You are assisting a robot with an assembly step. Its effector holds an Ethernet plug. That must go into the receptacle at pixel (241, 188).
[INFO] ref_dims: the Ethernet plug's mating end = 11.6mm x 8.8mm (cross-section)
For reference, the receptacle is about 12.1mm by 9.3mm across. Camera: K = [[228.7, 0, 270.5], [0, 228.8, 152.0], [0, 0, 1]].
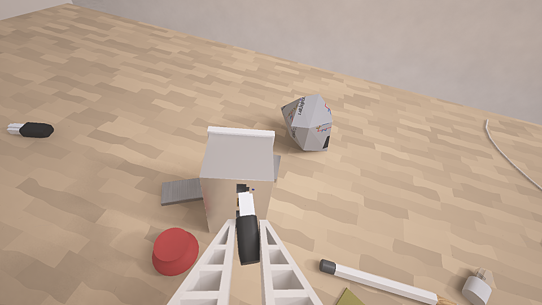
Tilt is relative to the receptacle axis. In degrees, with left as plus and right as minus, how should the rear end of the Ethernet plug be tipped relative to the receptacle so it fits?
+9°

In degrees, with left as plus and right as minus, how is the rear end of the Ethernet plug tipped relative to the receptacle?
-9°

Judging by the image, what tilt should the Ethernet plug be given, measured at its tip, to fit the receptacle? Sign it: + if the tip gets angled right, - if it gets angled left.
9°

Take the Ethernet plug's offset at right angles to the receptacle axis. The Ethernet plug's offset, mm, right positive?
1.8 mm

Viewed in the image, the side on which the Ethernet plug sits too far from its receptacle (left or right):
Right

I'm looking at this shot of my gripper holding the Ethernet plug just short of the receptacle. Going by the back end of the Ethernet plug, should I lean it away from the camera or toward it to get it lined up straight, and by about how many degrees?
Toward the camera, 12°

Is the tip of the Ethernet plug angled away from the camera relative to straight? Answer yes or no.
no

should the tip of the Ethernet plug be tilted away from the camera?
yes

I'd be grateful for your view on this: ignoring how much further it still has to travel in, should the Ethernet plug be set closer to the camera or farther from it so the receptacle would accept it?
farther
